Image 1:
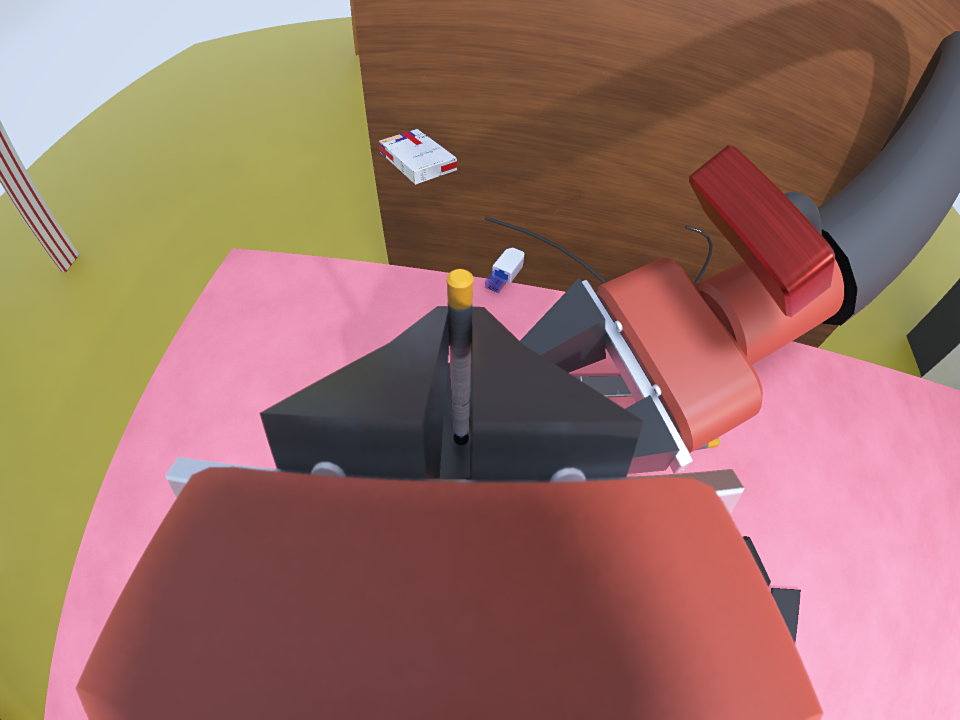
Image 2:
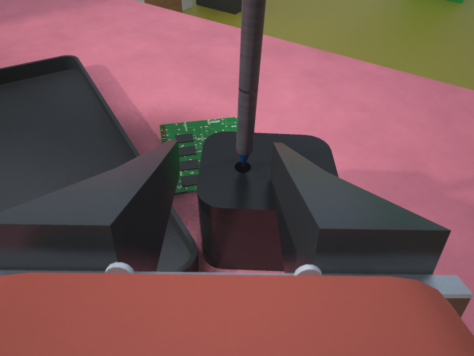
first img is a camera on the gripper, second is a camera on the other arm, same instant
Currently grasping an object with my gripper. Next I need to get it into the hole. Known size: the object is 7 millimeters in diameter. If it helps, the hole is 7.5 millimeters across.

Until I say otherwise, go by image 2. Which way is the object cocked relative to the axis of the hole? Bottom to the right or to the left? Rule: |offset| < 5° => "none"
none
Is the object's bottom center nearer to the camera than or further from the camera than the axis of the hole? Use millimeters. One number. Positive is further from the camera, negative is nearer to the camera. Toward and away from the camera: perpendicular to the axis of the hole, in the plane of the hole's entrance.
0
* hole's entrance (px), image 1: (461, 438)
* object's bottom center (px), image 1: (461, 437)
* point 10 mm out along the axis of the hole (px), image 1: (461, 429)
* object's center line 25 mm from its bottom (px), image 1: (460, 414)
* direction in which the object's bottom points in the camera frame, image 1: [-0.03, 0.55, 0.84]
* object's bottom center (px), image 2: (243, 166)
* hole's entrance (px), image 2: (242, 167)
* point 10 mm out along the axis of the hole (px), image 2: (243, 150)
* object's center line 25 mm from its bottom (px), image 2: (246, 120)
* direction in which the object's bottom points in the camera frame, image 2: [-0.04, 0.69, 0.73]
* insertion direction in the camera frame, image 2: [-0.04, 0.69, 0.72]
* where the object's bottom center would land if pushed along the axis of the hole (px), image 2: (243, 167)
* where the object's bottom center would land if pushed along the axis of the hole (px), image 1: (461, 437)
